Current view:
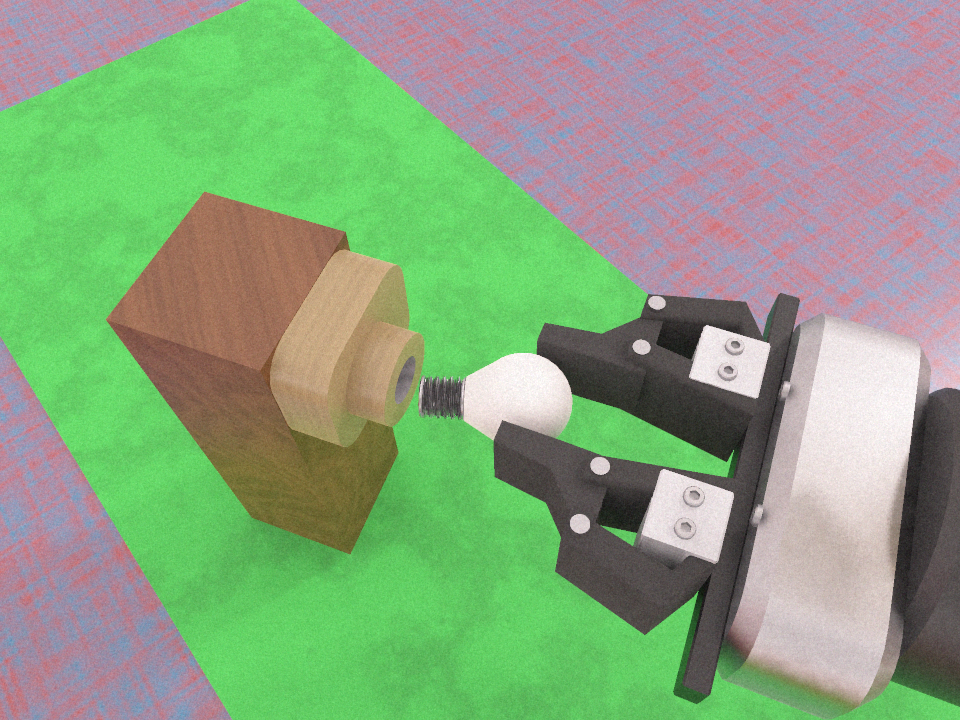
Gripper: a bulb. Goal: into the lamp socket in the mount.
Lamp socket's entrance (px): [405, 380]
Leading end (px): [421, 396]
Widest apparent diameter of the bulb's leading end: 43 px
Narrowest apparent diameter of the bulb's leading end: 6 px
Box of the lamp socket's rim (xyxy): [395, 356, 415, 403]
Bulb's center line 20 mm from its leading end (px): [495, 400]
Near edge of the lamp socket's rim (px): [398, 377]
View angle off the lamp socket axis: 74°
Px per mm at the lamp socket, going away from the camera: 1.1
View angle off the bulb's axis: 82°
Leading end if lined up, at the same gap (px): [424, 386]
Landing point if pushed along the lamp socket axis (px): [402, 390]
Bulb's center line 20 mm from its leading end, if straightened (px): [491, 419]
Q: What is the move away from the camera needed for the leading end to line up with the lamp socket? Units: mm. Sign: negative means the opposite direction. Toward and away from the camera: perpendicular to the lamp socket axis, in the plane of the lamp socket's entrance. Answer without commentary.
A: -0.5
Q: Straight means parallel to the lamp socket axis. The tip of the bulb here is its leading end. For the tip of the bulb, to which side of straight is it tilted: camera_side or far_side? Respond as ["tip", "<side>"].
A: ["tip", "camera_side"]
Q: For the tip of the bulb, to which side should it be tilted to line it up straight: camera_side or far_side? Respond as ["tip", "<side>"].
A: ["tip", "far_side"]
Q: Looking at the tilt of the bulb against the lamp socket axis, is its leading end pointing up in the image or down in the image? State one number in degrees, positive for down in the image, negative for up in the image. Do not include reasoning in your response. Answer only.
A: 15
